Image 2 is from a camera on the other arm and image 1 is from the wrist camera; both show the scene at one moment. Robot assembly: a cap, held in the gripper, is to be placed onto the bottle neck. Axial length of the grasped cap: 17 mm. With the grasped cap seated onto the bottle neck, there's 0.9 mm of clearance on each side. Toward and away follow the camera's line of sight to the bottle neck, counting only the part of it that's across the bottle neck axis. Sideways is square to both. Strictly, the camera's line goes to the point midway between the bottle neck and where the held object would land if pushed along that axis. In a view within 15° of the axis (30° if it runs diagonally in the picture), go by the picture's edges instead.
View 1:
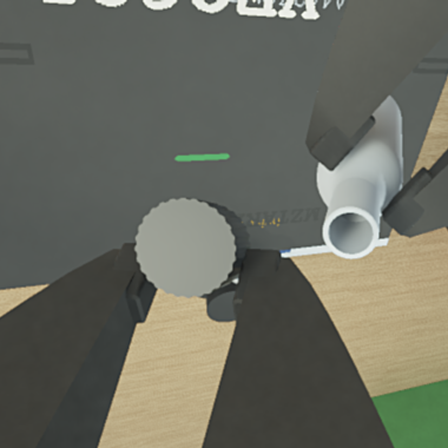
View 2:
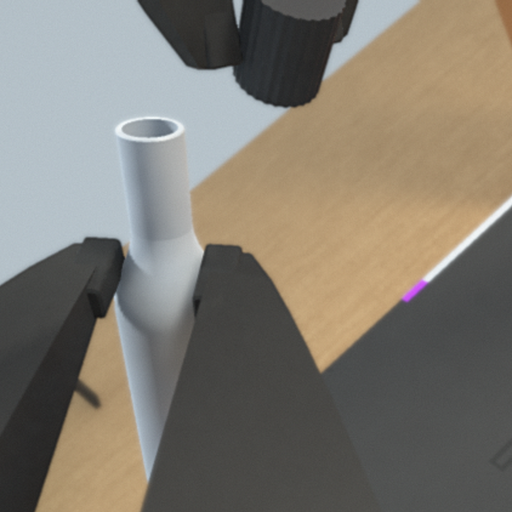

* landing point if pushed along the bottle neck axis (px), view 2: (276, 97)
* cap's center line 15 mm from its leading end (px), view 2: (294, 1)
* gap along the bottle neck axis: 3.6 mm
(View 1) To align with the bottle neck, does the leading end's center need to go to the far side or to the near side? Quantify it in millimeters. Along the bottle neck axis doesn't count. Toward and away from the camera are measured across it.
near side, 13.0 mm
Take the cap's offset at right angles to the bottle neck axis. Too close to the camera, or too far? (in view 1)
Too far.
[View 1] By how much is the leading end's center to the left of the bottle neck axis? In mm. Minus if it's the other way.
24.8
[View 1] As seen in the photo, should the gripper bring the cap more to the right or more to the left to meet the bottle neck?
It should bring it more to the right.
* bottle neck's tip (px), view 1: (350, 233)
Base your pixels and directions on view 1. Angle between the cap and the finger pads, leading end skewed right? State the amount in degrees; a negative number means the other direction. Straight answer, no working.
0
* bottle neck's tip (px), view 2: (150, 127)
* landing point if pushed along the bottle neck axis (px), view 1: (213, 238)
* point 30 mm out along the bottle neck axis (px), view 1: (337, 311)
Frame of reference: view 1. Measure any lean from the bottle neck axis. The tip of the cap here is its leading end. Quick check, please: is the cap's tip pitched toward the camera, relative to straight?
No
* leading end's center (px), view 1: (208, 245)
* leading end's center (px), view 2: (276, 77)
